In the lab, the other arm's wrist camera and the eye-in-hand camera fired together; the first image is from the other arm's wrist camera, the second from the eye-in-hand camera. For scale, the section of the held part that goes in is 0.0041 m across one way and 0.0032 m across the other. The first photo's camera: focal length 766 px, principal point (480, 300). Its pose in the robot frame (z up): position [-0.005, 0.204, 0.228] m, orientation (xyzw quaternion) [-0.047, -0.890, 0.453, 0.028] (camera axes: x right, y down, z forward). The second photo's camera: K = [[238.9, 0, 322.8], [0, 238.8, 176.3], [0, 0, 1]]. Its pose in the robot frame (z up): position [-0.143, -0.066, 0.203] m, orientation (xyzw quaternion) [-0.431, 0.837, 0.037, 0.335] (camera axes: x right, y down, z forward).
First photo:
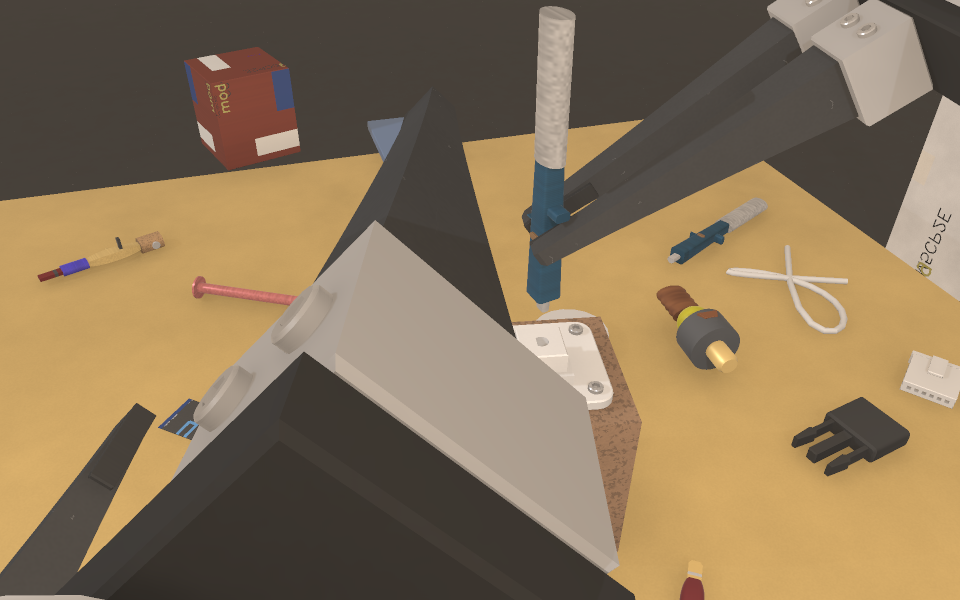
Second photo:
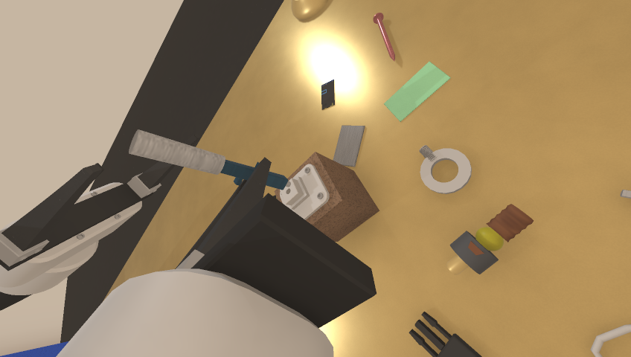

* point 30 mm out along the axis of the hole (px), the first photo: (547, 260)
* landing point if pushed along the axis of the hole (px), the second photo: (295, 186)

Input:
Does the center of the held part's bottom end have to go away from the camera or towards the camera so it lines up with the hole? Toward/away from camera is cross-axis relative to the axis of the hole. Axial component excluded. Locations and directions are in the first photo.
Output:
towards

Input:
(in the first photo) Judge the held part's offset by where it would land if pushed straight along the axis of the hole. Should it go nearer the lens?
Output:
Yes

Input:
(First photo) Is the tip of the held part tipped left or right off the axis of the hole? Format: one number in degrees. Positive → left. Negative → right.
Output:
-0.9
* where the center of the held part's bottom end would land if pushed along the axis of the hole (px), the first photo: (541, 326)

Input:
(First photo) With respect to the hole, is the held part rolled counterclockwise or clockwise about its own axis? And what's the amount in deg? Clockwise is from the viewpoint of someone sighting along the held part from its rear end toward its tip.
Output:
Can't tell exactly from this view: probably between 1.0° counterclockwise and 29.0° counterclockwise. I'd look again from closer, or from another side.
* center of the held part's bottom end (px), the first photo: (542, 308)

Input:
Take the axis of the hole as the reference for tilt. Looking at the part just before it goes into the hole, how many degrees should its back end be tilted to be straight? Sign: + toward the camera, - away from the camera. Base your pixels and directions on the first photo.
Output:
-1.9°
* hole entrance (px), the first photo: (541, 341)
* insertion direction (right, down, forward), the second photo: [0.59, 0.23, 0.77]
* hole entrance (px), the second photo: (288, 191)
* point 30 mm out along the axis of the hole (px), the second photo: (255, 182)
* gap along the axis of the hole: 6.9 mm
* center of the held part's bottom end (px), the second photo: (288, 184)
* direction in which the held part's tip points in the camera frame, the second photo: [0.62, 0.22, 0.75]
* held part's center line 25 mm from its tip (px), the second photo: (260, 176)
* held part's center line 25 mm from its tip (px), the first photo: (545, 242)

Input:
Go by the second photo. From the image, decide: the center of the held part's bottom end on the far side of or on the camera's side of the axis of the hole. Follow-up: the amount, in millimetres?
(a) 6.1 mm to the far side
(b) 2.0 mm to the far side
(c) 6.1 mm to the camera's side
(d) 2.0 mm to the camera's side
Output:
c

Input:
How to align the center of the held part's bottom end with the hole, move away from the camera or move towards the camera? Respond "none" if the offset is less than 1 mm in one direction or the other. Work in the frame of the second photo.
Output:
away

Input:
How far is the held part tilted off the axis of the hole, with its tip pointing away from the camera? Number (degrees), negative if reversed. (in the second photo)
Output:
-2.1

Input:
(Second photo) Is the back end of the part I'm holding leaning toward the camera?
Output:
No.
